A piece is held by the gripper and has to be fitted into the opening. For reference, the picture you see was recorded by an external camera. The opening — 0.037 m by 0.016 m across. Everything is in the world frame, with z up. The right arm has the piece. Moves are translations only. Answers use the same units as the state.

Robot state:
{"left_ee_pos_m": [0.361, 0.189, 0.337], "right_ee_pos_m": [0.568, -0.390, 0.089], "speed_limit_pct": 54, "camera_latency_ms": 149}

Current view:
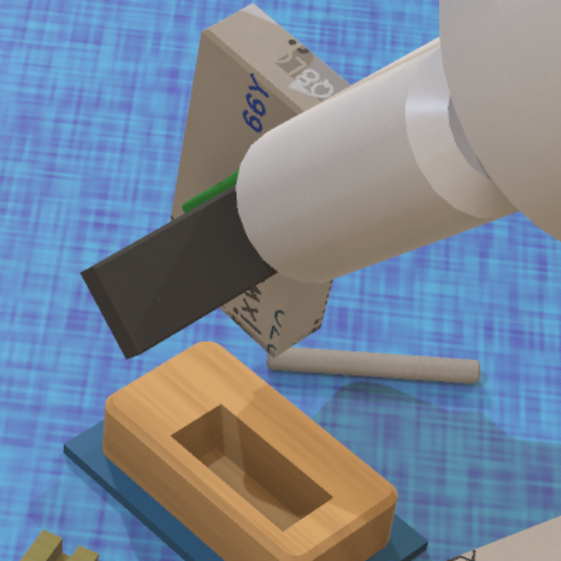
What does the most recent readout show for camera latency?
149 ms

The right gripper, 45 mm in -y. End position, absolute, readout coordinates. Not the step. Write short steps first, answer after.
Now at [0.568, -0.390, 0.089]
Move by [0.000, -0.045, 0.000]
x: 0.568 + 0.000 = 0.568
y: -0.390 - 0.045 = -0.435
z: 0.089 + 0.000 = 0.089
Final answer: [0.568, -0.435, 0.089]

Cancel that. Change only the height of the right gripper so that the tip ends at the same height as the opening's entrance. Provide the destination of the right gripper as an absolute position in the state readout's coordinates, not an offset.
[0.568, -0.390, 0.043]
